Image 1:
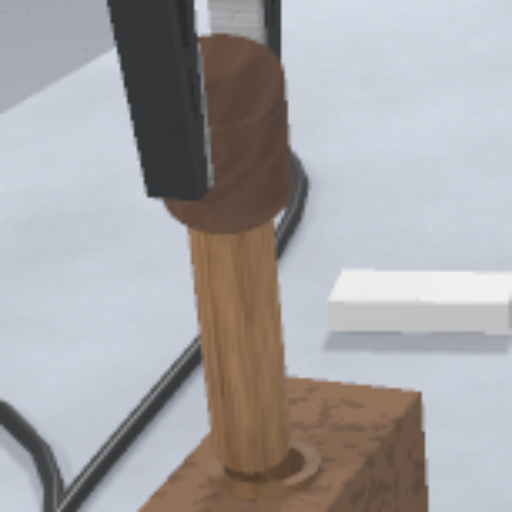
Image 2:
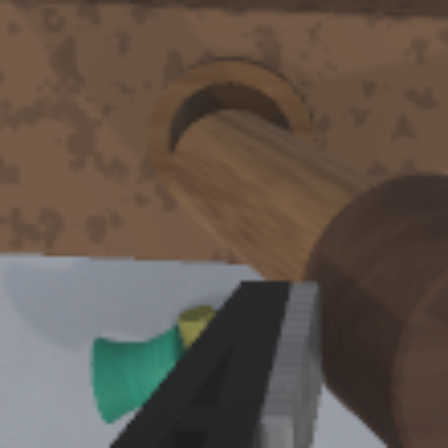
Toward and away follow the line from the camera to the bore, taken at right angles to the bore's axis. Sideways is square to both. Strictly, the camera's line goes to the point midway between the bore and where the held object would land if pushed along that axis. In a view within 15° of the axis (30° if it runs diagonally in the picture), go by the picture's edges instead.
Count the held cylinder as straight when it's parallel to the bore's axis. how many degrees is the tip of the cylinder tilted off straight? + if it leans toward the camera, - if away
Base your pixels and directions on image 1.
-23.6°
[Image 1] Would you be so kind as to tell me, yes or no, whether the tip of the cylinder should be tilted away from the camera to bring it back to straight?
No
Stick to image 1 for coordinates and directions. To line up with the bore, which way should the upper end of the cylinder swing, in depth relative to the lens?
Away from the lens
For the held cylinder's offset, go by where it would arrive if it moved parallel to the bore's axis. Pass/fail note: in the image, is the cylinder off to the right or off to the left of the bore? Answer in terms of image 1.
Off to the left
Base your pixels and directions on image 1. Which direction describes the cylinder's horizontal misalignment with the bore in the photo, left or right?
Left
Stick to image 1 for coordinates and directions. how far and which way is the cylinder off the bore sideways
1.8 mm left
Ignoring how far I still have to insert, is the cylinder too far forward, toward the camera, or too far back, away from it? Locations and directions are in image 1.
It's too far back.
